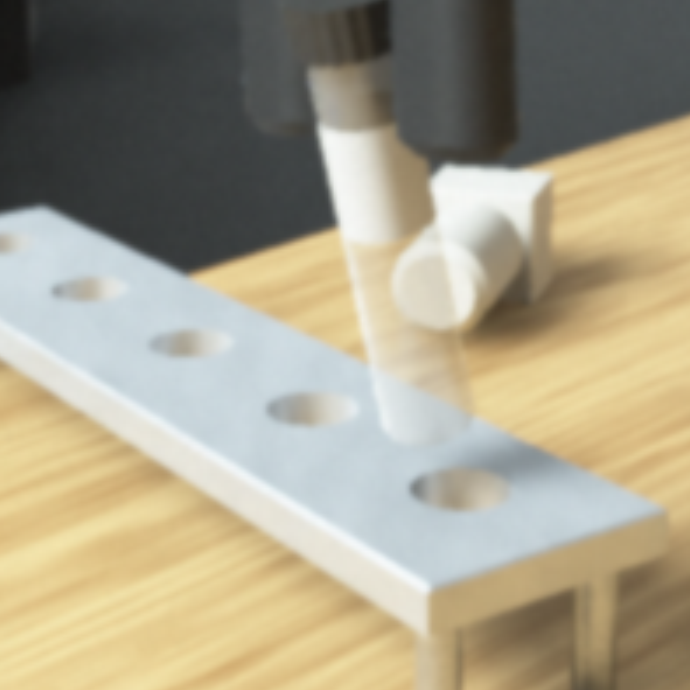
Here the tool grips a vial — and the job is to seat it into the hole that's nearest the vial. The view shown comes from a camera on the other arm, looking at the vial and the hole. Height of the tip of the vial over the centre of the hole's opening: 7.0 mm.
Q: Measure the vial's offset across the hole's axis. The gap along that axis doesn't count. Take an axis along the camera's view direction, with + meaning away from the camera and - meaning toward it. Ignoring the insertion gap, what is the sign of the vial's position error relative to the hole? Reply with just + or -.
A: +
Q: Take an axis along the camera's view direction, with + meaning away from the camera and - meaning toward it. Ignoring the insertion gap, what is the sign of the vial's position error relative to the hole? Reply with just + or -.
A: +
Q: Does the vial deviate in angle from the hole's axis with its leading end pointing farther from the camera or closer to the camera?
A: Farther
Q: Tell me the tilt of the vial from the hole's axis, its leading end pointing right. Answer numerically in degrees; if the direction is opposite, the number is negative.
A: +9
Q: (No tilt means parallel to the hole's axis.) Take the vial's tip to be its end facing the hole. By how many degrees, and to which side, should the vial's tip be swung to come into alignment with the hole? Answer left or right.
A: 9 degrees, left
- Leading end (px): [430, 423]
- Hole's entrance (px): [461, 489]
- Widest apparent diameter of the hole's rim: 104 px
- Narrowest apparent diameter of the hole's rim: 43 px
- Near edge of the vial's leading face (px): [431, 445]
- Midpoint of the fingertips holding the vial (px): [375, 143]
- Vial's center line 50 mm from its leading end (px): [348, 19]
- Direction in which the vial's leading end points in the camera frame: [0.22, 0.90, 0.39]
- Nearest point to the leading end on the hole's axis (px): [460, 431]
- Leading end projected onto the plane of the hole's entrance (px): [430, 479]
